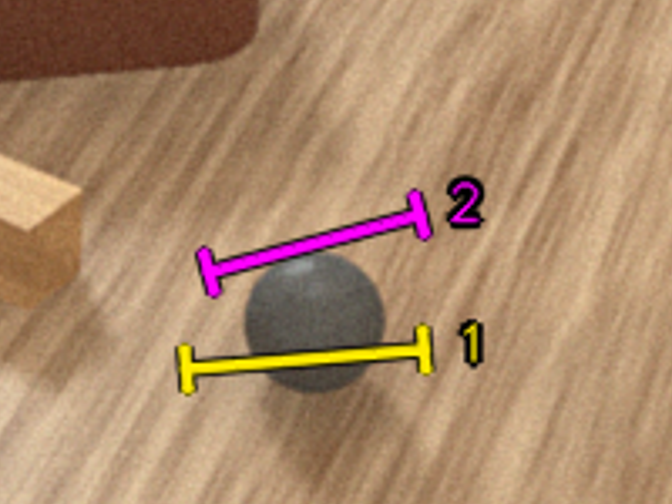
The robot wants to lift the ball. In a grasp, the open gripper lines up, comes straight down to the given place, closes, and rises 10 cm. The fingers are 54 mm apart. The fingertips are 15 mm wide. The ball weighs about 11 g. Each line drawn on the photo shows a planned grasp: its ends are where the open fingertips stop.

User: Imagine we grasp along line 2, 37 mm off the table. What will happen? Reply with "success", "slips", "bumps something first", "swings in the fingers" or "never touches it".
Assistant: never touches it
